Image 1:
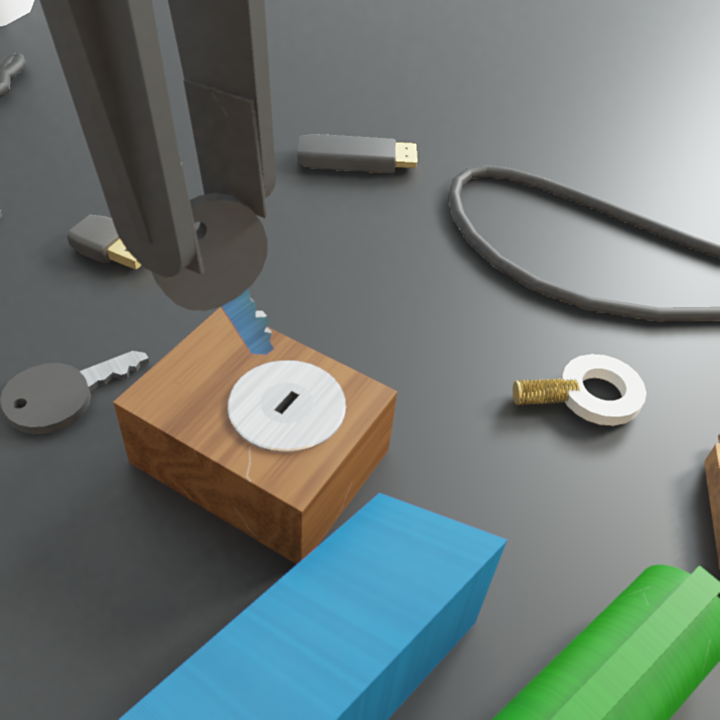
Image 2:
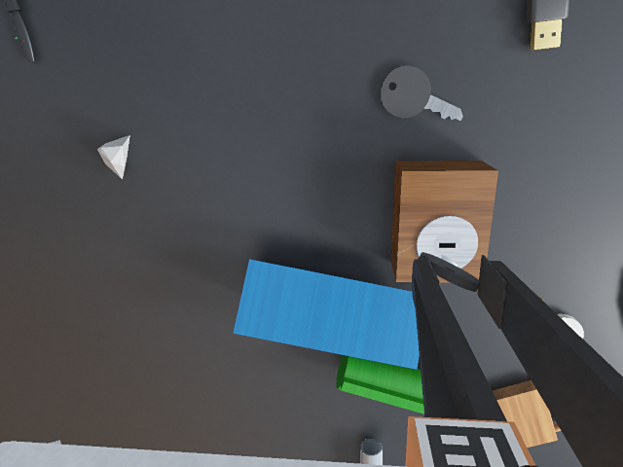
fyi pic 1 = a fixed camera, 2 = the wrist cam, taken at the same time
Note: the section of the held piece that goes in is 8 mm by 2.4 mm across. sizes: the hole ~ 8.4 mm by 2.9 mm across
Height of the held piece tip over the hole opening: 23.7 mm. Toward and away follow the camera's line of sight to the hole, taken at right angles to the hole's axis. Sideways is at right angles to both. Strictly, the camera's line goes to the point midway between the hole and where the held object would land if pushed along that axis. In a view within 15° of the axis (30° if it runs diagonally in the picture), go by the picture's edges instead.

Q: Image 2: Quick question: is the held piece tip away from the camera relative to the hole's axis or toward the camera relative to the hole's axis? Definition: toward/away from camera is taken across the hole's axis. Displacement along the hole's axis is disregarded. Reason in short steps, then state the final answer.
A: Image 2: tip at (448, 260), hole at (447, 245)
Image 1: tip at (267, 349), hole at (286, 402)
Let g be the gap along the axis, d the offset away from image 2's camera, and s the offset to the right in image 2
s ≈ -3.3 mm
In image 2 it looks 6.2 mm out along the axis: 0.43 g + 0.9 d + 0.02 s = 6.2
In image 1 it looks 12.8 mm out along the axis: 0.64 g - 0.03 d + 0.77 s = 12.8
Solving: g = 23.8 mm, d = -4.4 mm
Final answer: toward

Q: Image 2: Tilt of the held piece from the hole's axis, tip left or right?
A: right

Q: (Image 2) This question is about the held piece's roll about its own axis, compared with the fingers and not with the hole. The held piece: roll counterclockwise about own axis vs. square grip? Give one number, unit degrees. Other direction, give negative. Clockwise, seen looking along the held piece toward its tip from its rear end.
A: -25

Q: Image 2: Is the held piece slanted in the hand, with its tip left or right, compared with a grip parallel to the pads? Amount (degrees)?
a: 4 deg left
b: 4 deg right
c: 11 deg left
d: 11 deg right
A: d

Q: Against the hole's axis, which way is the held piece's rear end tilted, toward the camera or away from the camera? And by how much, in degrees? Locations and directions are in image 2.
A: toward, 20 deg

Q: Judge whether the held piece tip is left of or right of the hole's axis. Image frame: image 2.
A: left

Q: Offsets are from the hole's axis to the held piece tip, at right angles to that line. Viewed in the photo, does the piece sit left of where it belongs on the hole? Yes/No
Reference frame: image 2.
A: Yes

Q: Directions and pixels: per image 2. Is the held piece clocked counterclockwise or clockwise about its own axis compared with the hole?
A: clockwise
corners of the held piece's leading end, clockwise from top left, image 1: (261, 349), (269, 343), (274, 348), (266, 354)
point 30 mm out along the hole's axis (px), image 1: (286, 321)
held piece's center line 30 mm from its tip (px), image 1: (214, 261)
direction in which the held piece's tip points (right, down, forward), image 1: [0.29, 0.61, 0.74]
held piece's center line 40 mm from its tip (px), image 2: (448, 274)
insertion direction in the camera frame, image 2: [0.06, -0.35, 0.93]
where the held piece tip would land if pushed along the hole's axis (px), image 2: (437, 241)
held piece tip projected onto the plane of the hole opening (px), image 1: (270, 411)

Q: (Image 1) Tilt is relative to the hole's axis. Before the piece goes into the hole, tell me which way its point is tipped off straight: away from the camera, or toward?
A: Away

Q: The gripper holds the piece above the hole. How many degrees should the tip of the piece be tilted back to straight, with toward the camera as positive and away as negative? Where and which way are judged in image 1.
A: +2°
